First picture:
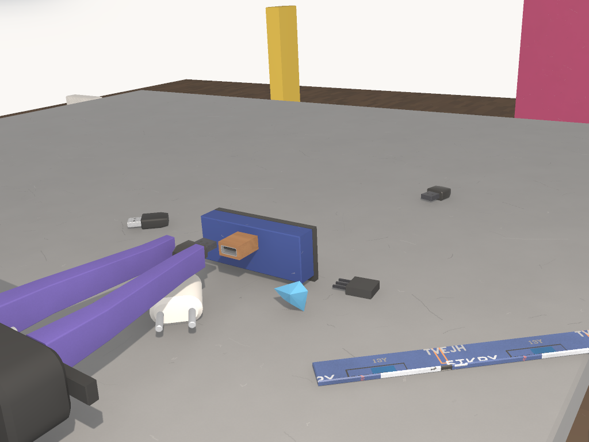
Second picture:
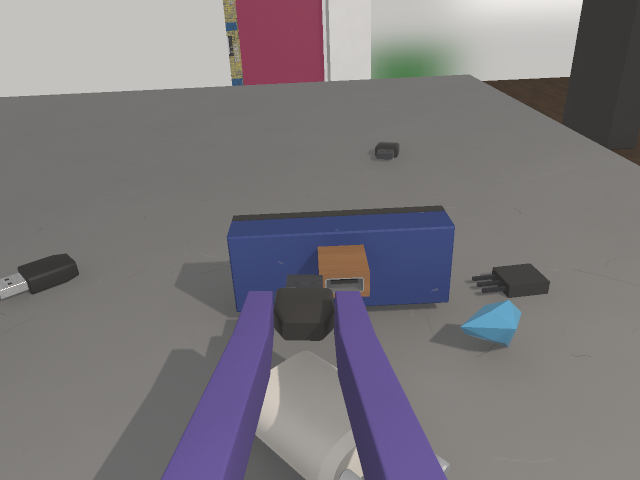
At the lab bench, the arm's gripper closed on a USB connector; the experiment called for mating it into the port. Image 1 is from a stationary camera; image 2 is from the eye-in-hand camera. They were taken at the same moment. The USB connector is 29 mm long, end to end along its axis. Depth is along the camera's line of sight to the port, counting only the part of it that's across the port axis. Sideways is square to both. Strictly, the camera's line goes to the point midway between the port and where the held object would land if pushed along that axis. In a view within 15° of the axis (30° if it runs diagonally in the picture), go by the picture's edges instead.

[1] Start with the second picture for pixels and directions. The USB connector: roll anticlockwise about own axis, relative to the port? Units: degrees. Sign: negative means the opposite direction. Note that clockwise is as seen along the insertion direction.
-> -3
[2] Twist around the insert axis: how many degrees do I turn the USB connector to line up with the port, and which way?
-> 3°, counterclockwise
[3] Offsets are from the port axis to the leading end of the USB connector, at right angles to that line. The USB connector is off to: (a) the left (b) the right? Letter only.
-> a
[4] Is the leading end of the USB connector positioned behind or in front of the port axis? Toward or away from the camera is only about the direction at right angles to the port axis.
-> in front
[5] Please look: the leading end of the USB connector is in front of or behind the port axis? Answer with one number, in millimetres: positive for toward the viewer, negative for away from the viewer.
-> 5
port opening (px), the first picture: (228,250)
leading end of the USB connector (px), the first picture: (210,242)
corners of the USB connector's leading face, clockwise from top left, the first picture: (203,237), (216,241), (217,247), (203,243)
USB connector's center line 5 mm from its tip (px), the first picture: (205,245)
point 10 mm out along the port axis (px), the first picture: (219,256)
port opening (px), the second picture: (344,285)
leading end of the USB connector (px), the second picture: (304,280)
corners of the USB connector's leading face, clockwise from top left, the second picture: (287,274), (322,274), (322,285), (287,285)
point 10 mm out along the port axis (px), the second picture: (346,301)
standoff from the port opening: 3 mm
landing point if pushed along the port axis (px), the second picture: (304,276)
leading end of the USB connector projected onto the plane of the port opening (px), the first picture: (212,241)
